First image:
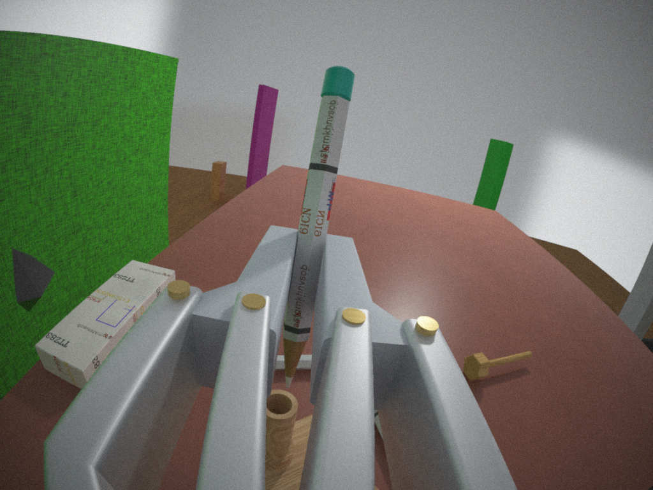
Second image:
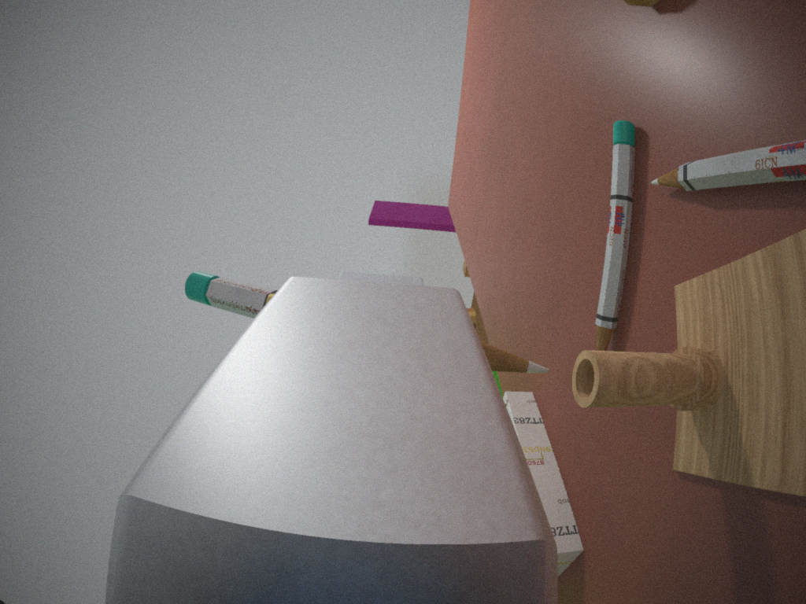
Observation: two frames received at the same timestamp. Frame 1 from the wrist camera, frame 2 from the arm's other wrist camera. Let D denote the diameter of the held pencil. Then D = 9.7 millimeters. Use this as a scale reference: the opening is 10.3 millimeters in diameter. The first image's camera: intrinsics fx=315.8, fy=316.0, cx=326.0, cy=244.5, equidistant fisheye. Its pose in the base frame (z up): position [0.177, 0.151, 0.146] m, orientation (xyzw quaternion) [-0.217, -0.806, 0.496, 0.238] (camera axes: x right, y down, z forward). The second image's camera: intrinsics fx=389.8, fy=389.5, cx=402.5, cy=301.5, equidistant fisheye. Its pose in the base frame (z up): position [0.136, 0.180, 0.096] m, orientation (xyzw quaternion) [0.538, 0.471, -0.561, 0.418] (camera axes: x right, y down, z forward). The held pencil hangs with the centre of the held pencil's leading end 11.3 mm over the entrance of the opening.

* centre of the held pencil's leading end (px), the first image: (287, 387)
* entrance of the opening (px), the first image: (278, 403)
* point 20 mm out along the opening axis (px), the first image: (283, 369)
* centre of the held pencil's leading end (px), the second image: (548, 370)
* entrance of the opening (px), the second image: (584, 378)
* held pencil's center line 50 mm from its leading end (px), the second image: (354, 326)
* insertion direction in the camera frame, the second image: [1.00, 0.08, 0.02]
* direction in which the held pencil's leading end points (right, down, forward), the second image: [0.95, 0.20, -0.24]
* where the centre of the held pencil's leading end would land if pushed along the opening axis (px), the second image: (588, 372)
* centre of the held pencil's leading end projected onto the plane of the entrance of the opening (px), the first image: (284, 405)
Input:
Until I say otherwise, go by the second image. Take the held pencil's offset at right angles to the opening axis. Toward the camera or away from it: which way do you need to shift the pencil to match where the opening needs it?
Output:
Away
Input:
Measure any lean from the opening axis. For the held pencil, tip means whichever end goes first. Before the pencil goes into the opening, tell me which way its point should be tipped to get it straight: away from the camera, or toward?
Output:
Away
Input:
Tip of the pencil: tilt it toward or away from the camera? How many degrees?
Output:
Away, 14°
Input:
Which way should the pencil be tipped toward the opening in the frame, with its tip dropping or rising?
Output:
rising
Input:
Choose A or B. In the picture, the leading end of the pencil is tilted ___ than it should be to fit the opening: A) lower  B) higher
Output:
A
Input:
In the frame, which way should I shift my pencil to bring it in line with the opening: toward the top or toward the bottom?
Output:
bottom
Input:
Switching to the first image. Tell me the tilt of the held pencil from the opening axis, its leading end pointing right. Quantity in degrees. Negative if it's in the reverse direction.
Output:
0
